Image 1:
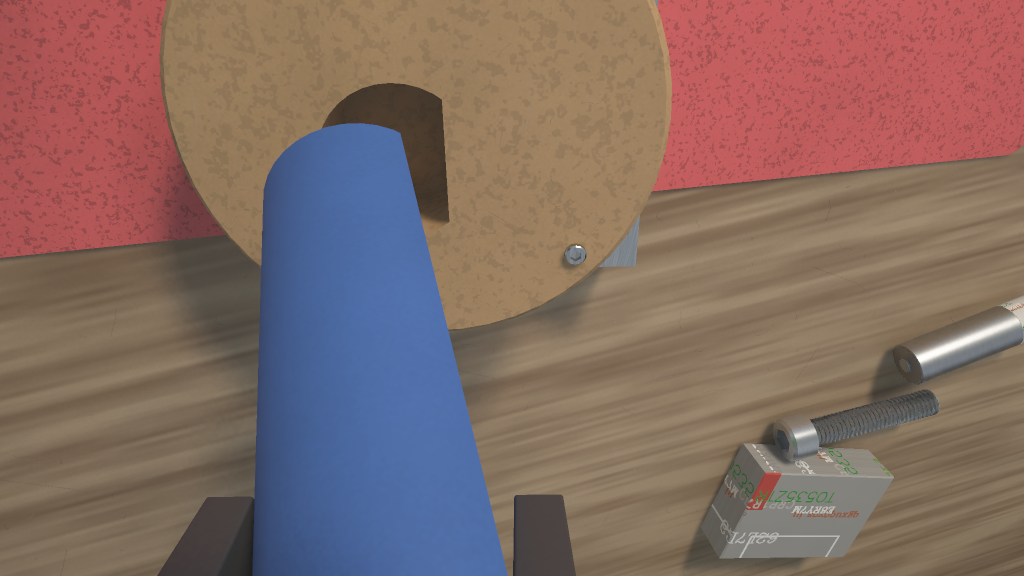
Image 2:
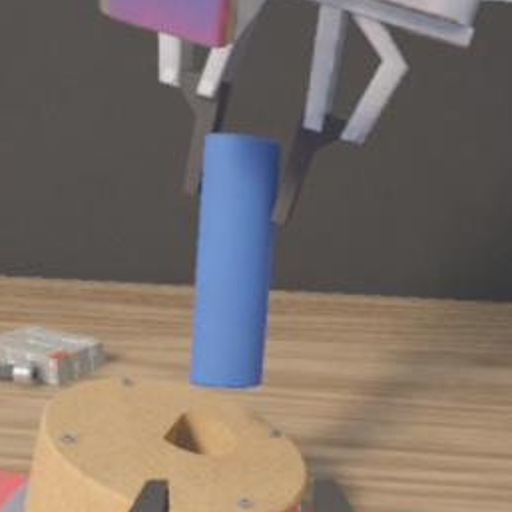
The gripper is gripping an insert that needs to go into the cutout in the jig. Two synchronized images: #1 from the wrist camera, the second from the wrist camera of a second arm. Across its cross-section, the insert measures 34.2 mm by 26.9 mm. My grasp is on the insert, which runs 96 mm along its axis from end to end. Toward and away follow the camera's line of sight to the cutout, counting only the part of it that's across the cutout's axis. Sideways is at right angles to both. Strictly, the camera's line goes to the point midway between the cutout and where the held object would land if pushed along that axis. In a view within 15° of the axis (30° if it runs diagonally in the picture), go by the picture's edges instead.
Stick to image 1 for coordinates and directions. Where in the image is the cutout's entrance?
[397, 164]
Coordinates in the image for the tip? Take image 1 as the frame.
[356, 200]
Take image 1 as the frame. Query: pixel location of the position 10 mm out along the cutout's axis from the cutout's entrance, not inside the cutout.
[391, 180]
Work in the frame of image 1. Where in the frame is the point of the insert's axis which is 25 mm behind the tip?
[368, 284]
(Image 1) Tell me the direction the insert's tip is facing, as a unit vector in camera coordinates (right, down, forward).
[-0.23, -0.66, 0.72]
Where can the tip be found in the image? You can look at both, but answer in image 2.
[220, 381]
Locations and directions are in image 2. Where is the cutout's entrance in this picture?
[197, 433]
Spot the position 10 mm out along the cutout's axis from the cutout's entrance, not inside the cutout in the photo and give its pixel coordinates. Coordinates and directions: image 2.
[202, 412]
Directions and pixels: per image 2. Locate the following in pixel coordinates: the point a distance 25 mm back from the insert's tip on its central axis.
[224, 320]
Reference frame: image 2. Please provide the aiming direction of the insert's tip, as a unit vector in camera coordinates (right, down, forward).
[-0.07, 0.99, 0.14]
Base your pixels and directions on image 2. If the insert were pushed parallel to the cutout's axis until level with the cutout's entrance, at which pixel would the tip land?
[203, 438]
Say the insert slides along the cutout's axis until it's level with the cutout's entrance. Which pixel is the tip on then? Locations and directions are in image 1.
[380, 153]
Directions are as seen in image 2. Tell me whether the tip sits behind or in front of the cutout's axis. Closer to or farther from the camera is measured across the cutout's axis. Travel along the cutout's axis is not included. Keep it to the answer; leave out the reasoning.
in front
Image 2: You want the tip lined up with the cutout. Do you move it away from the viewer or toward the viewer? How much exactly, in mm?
away, 3.1 mm
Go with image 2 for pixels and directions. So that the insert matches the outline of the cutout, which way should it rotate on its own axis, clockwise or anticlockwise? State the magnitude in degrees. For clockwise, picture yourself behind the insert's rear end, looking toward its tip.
clockwise, 1 degree
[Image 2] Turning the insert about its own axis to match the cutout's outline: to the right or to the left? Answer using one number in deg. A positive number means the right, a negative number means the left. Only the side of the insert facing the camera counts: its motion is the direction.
-1
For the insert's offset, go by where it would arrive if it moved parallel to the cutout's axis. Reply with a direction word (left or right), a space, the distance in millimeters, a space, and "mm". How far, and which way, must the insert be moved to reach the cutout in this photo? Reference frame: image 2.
left 3.4 mm
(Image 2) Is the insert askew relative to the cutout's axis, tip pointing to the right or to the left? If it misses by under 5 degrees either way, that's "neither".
right
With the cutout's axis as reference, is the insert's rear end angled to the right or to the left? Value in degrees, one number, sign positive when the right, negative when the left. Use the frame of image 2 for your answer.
-12
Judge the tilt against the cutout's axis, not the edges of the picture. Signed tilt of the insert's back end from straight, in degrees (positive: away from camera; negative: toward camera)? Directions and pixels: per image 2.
+15°
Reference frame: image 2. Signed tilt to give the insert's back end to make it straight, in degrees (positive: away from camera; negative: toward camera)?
-15°
